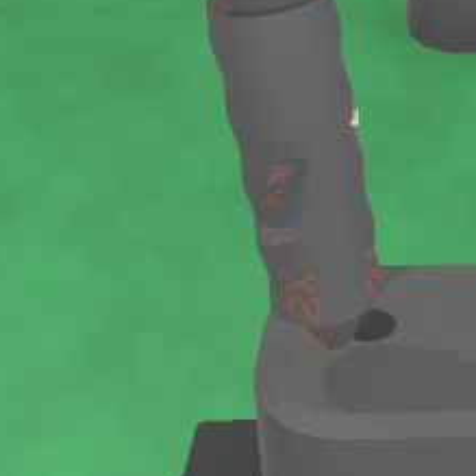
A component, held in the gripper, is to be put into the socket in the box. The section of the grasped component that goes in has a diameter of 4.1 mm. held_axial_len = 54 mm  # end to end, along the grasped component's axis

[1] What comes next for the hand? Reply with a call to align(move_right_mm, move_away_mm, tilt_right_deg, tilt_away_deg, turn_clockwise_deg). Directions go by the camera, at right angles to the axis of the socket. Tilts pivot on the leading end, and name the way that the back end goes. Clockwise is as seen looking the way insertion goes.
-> align(2.6, 5.6, 7, 2, 0)
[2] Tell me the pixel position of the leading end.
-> (337, 340)
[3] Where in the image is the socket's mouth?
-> (369, 323)
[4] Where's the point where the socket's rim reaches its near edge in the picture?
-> (370, 340)
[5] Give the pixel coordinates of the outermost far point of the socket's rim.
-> (368, 308)
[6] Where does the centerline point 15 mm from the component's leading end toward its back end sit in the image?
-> (303, 171)
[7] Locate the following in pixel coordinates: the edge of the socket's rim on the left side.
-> (343, 325)
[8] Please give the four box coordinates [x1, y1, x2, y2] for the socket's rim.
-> [343, 308, 395, 340]
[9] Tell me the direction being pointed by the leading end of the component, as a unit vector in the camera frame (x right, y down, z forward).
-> [0.11, 0.89, 0.43]
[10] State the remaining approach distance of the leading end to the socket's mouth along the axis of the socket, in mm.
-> 3 mm
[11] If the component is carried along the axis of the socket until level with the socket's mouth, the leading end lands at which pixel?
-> (339, 370)
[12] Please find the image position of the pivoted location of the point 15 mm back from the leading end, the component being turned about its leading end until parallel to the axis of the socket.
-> (328, 165)
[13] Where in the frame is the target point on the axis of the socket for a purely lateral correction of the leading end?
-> (368, 295)
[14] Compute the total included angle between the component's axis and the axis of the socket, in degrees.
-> 7
